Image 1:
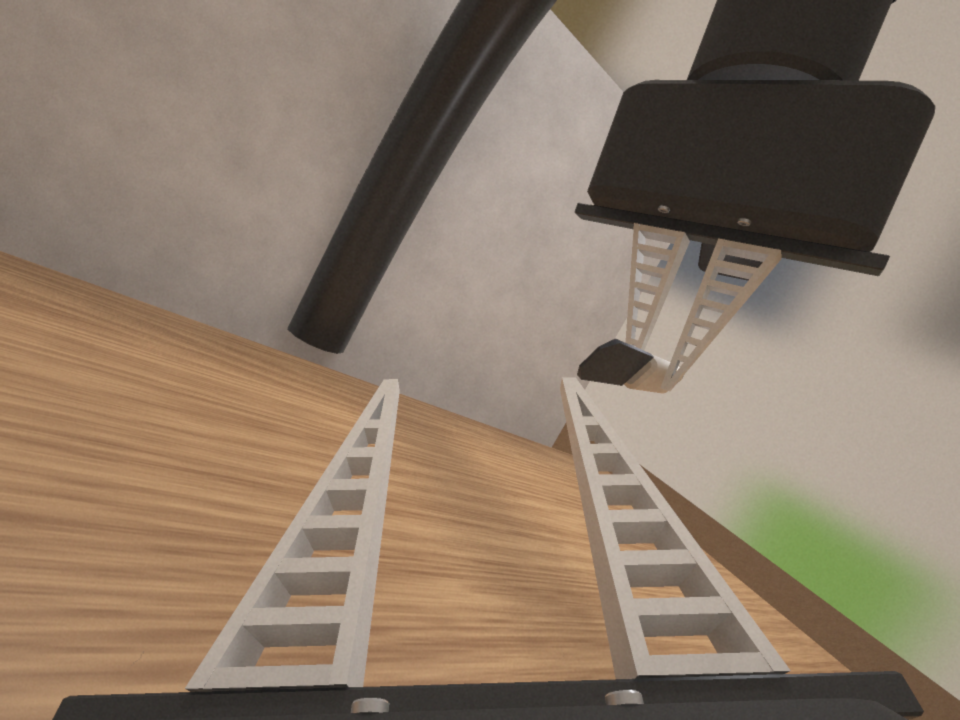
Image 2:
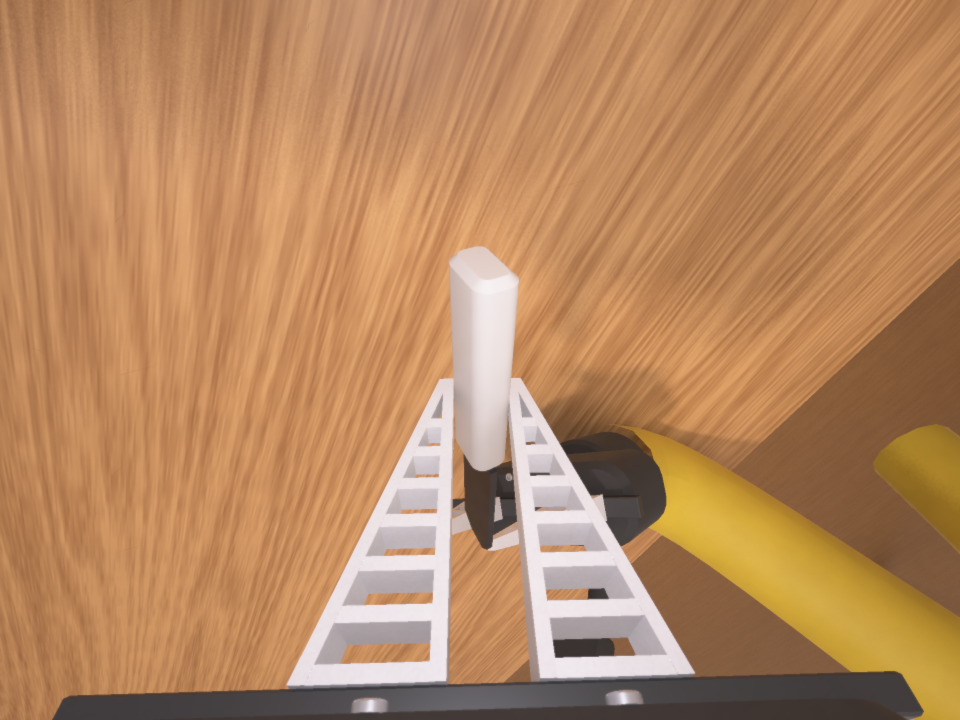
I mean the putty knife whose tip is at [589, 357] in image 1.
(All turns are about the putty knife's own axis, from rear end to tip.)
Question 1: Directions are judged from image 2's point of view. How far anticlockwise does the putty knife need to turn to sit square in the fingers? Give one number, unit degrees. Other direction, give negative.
-26.3
